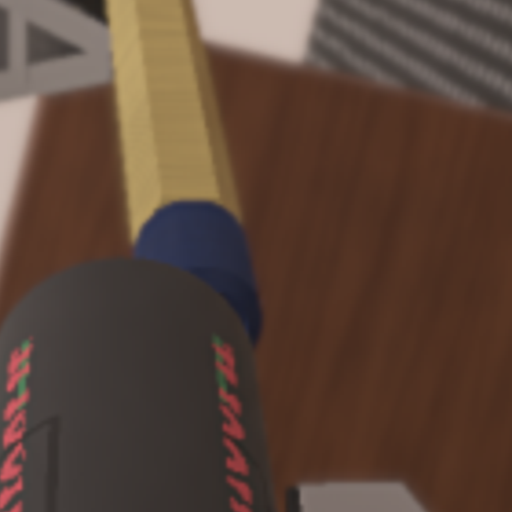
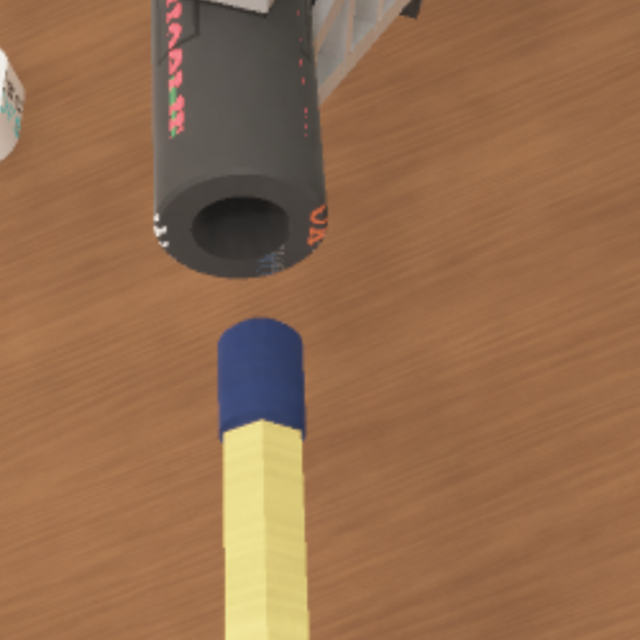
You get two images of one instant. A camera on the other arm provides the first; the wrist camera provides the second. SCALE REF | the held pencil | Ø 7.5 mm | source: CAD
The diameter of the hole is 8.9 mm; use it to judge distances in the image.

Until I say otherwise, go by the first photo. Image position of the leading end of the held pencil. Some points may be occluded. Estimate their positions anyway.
(203, 330)
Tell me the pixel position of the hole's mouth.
(122, 378)
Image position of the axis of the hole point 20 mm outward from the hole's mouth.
(118, 225)
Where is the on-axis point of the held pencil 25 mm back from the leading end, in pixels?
(175, 155)
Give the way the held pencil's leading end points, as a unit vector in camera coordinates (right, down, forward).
[0.06, 0.24, -0.97]
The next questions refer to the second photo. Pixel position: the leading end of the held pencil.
(260, 336)
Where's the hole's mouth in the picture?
(241, 229)
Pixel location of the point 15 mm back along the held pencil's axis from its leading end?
(263, 482)
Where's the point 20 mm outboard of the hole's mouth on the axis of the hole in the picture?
(250, 425)
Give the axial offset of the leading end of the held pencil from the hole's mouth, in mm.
8
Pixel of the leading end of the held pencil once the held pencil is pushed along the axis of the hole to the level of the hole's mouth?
(256, 263)
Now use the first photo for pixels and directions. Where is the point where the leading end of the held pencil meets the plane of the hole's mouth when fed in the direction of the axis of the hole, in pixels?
(210, 397)
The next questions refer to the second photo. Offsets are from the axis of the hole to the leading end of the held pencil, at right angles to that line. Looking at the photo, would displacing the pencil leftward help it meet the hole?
Yes
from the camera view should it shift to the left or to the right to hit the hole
to the left
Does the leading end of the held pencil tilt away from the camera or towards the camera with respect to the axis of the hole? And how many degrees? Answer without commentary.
2 degrees away
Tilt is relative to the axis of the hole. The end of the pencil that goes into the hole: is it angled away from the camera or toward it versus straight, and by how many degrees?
Away from the camera, 2°
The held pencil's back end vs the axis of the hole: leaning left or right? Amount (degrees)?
1 degree left
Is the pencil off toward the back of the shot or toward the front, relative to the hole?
Toward the back
